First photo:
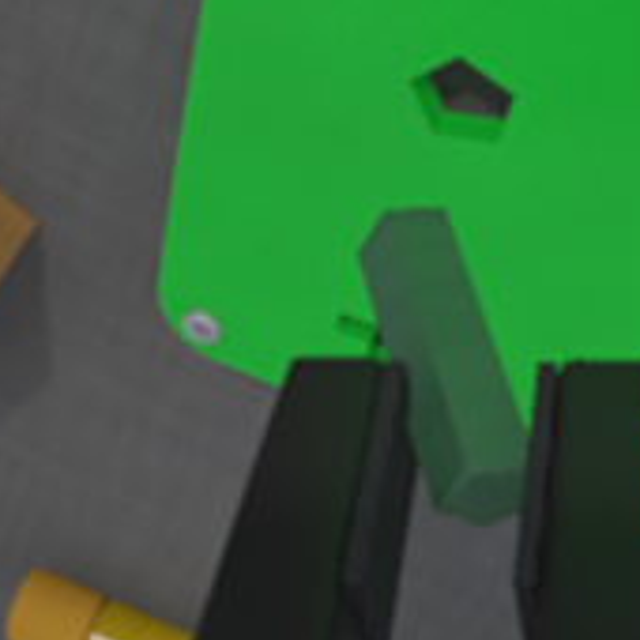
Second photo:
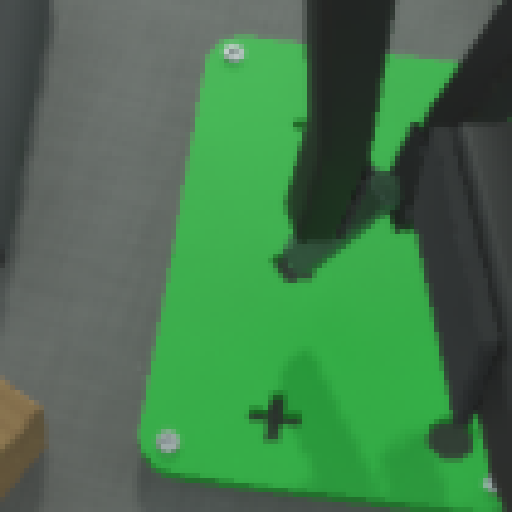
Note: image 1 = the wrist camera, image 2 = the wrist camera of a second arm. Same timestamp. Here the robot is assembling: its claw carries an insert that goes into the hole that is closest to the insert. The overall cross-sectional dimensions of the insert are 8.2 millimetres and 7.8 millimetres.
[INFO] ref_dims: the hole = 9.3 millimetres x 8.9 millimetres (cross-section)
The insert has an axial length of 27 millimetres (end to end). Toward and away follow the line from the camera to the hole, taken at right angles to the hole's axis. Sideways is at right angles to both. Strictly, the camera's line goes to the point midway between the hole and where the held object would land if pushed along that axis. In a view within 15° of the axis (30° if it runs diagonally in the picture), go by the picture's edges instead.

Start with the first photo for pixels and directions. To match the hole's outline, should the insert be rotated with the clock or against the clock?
with
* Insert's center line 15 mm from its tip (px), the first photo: (451, 373)
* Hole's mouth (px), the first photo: (462, 102)
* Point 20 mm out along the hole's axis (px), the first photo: (384, 266)

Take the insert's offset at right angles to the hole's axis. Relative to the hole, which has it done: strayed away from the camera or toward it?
away
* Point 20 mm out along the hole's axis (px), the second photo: (304, 207)
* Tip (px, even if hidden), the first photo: (406, 235)
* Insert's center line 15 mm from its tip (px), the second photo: (346, 218)
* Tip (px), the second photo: (297, 257)
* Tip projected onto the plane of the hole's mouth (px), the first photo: (447, 147)

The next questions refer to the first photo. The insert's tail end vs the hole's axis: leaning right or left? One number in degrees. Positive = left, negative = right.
-29.5
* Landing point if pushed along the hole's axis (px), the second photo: (292, 288)
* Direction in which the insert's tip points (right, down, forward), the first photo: [-0.36, -0.67, 0.65]
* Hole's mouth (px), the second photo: (295, 263)
